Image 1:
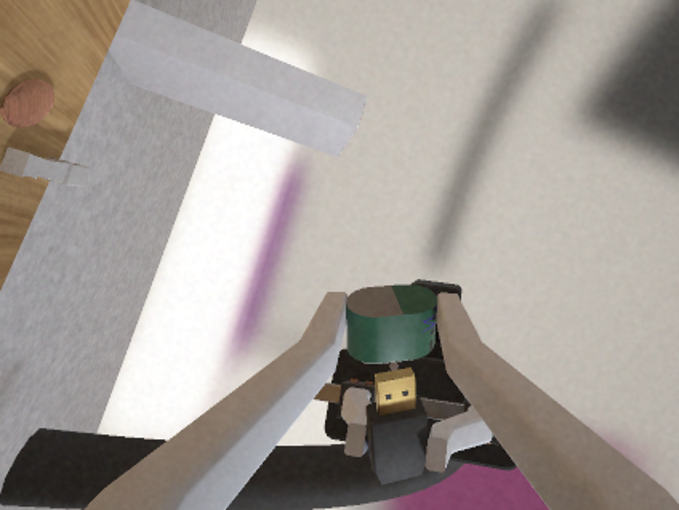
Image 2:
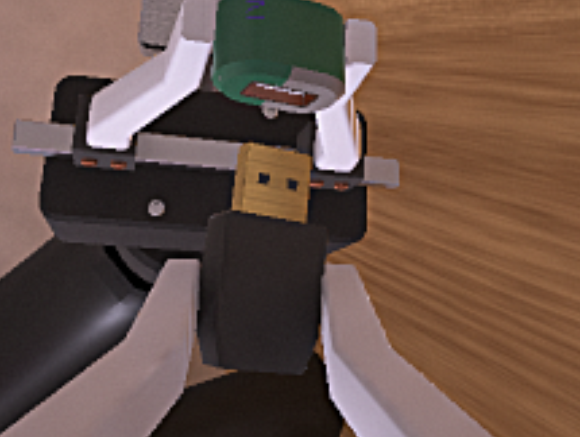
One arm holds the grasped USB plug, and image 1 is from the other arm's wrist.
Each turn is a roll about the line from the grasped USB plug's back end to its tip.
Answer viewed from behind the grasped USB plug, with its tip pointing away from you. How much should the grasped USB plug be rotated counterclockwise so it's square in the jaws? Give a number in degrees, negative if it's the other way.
25
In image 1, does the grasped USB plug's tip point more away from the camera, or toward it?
Toward
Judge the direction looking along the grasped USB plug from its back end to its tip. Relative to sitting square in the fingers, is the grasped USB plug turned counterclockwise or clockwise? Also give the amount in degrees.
Clockwise, 25°
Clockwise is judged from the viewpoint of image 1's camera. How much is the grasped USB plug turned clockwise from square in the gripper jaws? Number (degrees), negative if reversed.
-25
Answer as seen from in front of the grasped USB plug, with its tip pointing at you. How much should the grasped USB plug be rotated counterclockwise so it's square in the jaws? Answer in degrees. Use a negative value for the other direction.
-25
